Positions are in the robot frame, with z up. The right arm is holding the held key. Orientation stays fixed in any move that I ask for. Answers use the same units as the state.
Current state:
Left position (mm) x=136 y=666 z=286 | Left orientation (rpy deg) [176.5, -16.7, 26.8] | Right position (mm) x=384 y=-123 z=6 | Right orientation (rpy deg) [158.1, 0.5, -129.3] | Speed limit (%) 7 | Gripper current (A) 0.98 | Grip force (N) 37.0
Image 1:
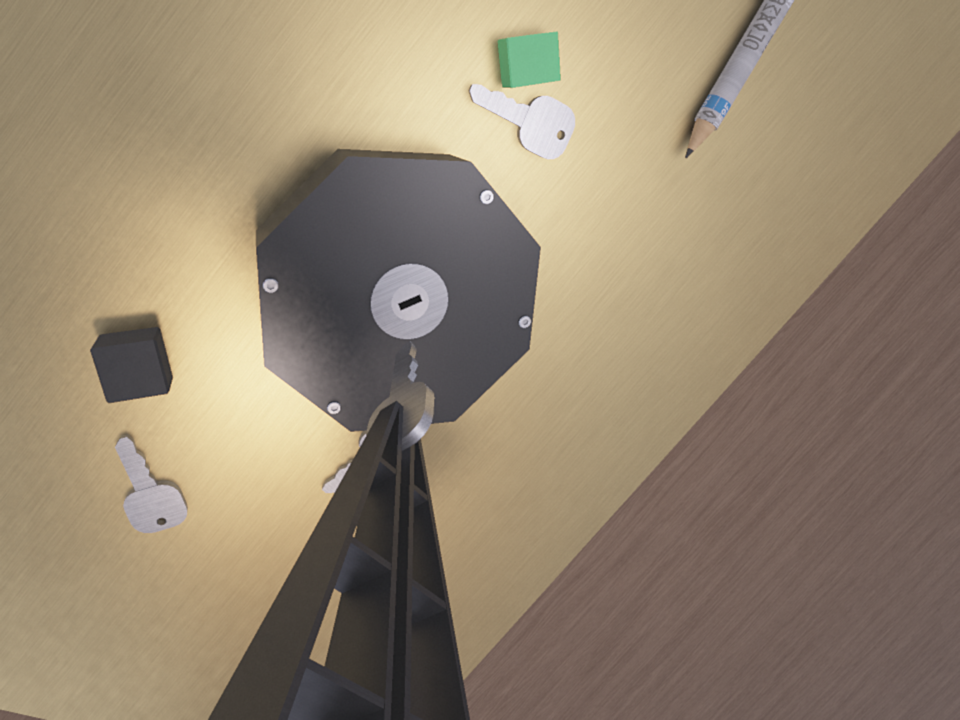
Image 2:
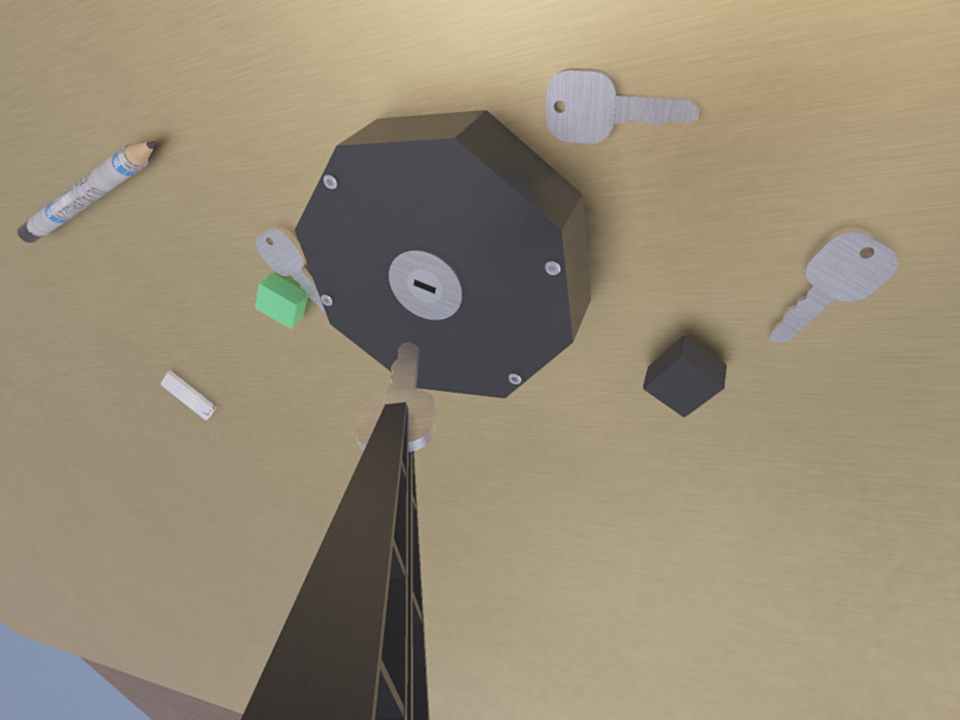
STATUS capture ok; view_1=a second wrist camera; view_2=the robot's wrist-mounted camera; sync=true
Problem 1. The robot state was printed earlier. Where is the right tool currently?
x=384 y=-123 z=6
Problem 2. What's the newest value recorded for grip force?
37.0 N
